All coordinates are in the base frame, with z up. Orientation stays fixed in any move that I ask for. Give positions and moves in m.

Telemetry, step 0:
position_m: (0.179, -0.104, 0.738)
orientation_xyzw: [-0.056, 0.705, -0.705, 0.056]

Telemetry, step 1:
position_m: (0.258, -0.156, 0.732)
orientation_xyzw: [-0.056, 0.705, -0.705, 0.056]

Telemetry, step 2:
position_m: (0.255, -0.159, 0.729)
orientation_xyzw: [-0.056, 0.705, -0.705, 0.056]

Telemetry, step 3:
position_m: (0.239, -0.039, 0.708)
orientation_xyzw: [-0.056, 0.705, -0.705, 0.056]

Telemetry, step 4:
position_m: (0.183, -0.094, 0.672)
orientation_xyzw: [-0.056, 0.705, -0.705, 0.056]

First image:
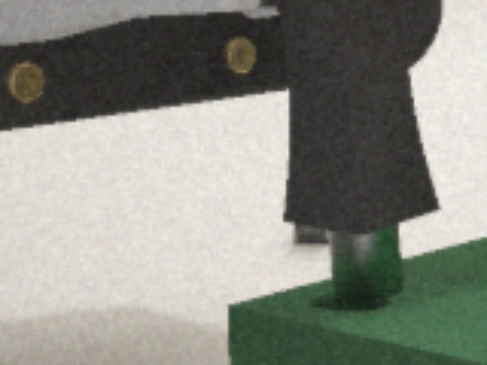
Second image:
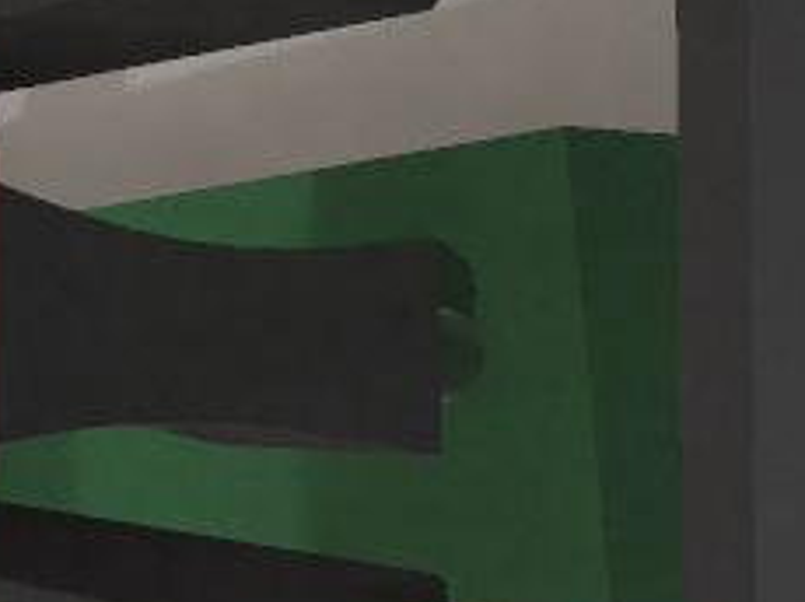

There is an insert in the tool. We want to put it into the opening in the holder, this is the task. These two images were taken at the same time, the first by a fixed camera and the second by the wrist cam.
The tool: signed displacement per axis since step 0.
(0.004, 0.010, -0.066)
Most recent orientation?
[-0.056, 0.705, -0.705, 0.056]
